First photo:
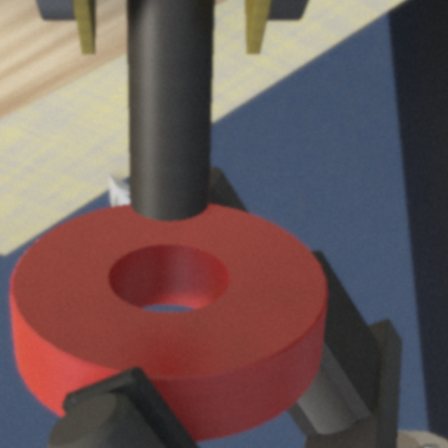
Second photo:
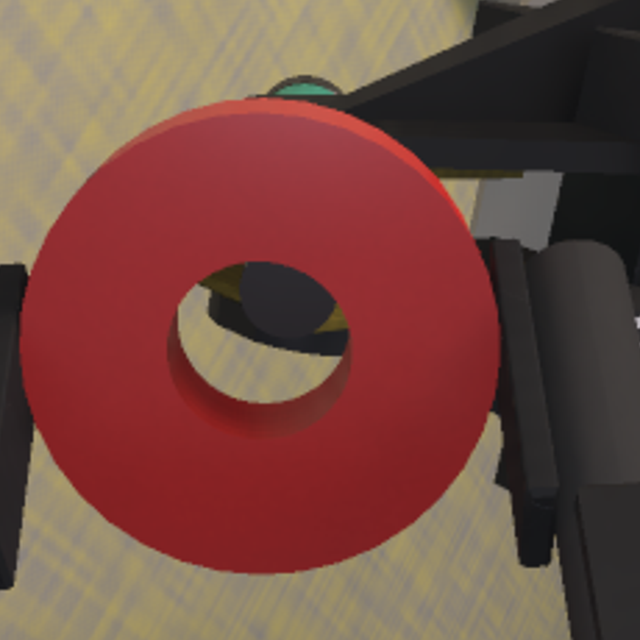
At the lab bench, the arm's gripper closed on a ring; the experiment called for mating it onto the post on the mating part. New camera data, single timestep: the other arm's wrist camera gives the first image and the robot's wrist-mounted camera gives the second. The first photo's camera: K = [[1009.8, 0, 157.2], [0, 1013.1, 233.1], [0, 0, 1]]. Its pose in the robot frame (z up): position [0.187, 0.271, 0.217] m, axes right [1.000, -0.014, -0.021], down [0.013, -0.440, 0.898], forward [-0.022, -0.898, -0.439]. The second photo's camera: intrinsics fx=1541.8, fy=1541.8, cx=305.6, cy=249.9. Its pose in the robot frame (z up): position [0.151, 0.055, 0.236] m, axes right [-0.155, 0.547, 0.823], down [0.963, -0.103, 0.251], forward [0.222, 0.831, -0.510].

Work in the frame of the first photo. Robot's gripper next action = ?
It's lined up and straight, so guide it straight on.
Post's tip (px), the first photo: (169, 201)
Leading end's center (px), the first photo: (168, 276)
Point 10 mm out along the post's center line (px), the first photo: (168, 275)
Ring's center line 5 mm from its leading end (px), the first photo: (168, 310)
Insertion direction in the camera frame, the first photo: [0.00, -0.86, -0.52]
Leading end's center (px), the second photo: (264, 320)
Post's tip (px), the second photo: (288, 290)
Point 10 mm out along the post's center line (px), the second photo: (285, 320)
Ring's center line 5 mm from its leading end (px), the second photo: (261, 337)
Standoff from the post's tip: 11 mm
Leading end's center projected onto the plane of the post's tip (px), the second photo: (269, 287)
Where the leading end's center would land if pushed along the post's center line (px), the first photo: (169, 193)
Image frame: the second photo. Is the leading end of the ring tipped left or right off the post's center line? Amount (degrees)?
0.0 deg
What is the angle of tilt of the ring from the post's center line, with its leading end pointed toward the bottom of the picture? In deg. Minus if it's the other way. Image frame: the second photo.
0.0
